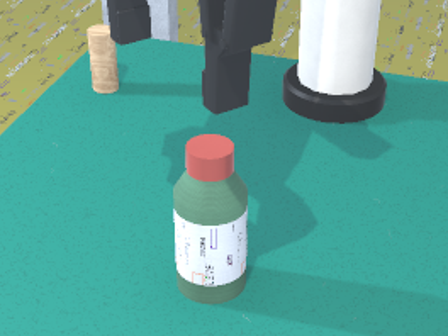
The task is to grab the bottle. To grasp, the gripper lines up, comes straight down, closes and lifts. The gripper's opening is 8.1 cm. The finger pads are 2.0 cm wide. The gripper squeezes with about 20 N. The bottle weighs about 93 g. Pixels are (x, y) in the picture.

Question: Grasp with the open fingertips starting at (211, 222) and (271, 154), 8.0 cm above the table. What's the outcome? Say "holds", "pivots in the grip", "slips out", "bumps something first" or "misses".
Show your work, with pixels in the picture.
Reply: Way in: clear.
The fingers overlap it by 2.1 cm from their tips.
They meet a corner or a slope.
That's too steep for friction to hold.
Answer: slips out
